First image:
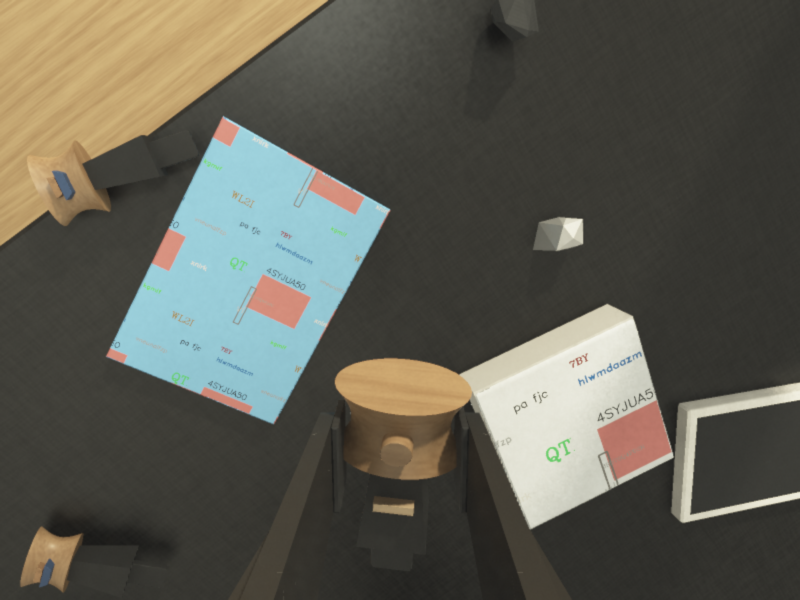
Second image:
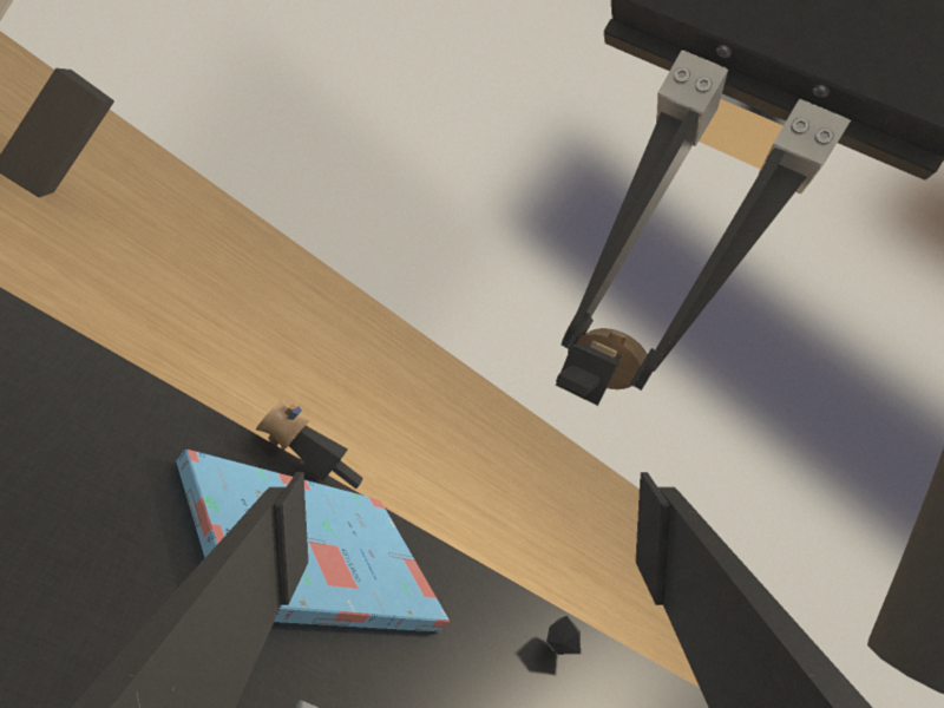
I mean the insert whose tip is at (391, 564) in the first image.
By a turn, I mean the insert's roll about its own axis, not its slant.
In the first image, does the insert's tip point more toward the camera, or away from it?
Away
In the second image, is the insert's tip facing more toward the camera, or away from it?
Toward
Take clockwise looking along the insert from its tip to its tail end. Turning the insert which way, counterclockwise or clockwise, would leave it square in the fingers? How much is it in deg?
Clockwise, 6 degrees
